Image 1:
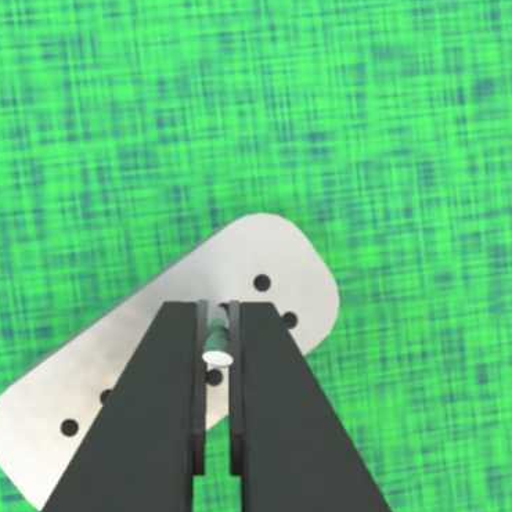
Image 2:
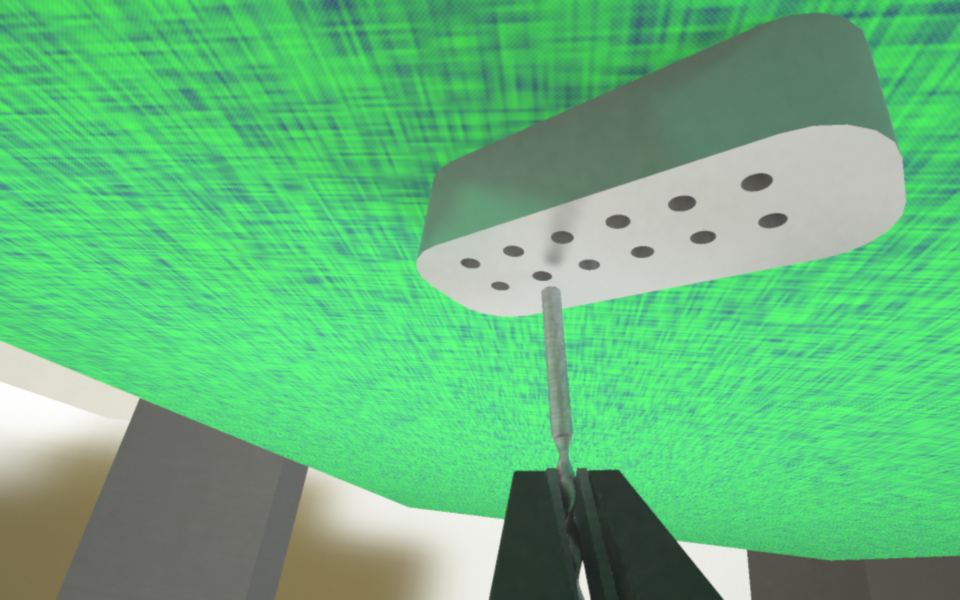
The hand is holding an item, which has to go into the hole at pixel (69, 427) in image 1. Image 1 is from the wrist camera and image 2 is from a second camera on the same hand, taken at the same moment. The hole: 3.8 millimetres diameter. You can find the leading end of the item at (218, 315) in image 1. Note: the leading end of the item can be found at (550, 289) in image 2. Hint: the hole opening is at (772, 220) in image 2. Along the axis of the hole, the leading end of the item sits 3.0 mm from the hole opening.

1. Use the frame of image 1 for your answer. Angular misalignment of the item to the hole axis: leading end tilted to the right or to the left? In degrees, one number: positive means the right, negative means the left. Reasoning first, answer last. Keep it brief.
Leading end at (218, 315)
50 mm back along its center line: (217, 347)
If it were straight, that would be at (268, 347)
The difference has a component of 50.1 px to the left
At about 7.52 px/mm, that's 50.1 / 7.52 = 6.7 mm
Its rear end leans asin(6.7 / 50) = 8° that way, so its leading end points to the right
Answer: 8
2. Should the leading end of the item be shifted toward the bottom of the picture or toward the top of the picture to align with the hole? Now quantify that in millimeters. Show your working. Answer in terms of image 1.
Leading end at (218, 315), hole at (69, 427)
Gap along the axis ≈ 3.0 mm
Pushed straight in, it lands at (216, 313)
Its miss has a component of 110.3 px toward the top of the picture
Scale that way ≈ 4.93 px/mm
Offset = 110.3 / 4.93 = 22.4 mm
Answer: Down, 22.4 mm
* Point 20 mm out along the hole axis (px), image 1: (61, 455)
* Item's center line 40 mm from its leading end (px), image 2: (569, 525)
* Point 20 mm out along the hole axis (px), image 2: (791, 349)
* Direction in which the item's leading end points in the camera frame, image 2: [-0.01, -0.90, 0.44]
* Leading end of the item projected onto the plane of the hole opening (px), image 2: (551, 275)
